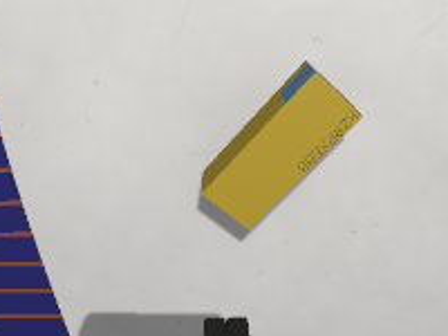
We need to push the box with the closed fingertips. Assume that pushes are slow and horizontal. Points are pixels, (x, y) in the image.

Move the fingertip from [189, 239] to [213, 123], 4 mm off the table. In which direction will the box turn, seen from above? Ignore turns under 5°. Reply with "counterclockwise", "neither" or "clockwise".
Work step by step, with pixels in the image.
In the image, it goes mostly up.
The center of mass is at [278, 145]. Projected to the push's height, it's at [276, 139].
The push's line passes left of the center of mass.
Pushing up, left of the center of mass, turns it clockwise.
Answer: clockwise
